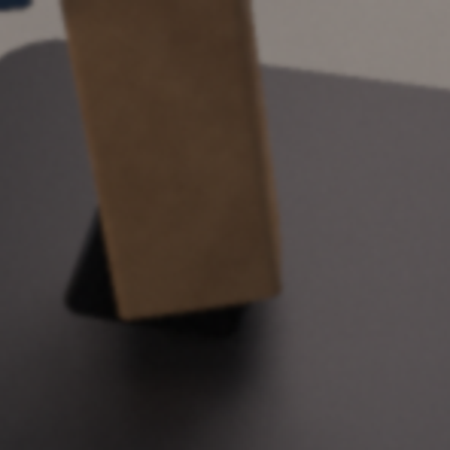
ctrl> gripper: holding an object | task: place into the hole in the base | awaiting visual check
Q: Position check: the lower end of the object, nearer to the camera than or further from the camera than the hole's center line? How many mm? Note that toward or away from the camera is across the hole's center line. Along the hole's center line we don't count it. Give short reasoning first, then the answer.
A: Leading end at [201, 267], hole at [168, 262]
Gap along the axis ≈ 3.4 mm
Pushed straight in, it lands at [200, 292]
Its miss has a component of 29.0 px nearer to the camera
Scale that way ≈ 7.02 px/mm
Offset = 29.0 / 7.02 = 4.1 mm
Answer: 4.1 mm nearer
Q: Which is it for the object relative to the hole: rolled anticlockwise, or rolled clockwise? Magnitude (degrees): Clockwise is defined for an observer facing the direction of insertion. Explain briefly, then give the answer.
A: Across its leading end, its midline runs from [123, 279] to [281, 255]
Matched to the hole, that would run from [126, 270] to [279, 264]
So it's rolled about 13° anticlockwise
Answer: 13° anticlockwise
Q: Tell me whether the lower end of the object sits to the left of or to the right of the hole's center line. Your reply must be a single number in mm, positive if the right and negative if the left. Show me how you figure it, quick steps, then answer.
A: Leading end at [201, 267], hole at [168, 262]
Gap along the axis ≈ 3.4 mm
Pushed straight in, it lands at [200, 292]
Its miss has a component of 32.7 px to the right
Scale that way ≈ 9.86 px/mm
Offset = 32.7 / 9.86 = 3.3 mm
Answer: 3.3
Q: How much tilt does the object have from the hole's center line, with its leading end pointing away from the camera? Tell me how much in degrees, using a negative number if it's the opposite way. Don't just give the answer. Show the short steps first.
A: If it were straight, the object would be seen about 46° from end-on
It's seen about 61° from end-on
Its tail end leans 61 - 46 = 15° further from the camera, so its leading end points nearer to the camera
Answer: -15
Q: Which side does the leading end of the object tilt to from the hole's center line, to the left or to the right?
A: right
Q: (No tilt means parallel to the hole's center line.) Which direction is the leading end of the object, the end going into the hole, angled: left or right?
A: right
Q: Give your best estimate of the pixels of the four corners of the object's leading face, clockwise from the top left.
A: [126, 240], [279, 216], [282, 296], [119, 320]
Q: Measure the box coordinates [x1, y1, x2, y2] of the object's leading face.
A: [119, 216, 282, 320]
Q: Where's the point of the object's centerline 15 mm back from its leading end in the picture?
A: [178, 127]
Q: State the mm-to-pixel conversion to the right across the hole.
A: 9.8
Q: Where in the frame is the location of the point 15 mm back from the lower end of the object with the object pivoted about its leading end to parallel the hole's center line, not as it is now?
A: [207, 148]
